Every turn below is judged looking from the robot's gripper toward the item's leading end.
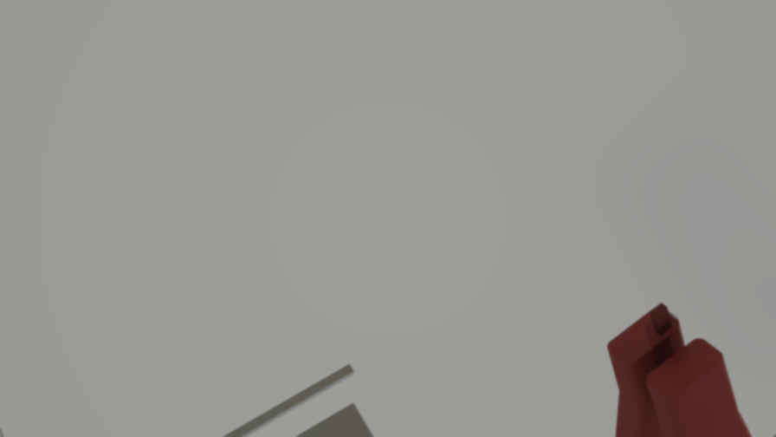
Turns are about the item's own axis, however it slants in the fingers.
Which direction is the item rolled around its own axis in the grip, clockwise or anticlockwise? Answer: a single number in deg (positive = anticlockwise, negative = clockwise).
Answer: 0
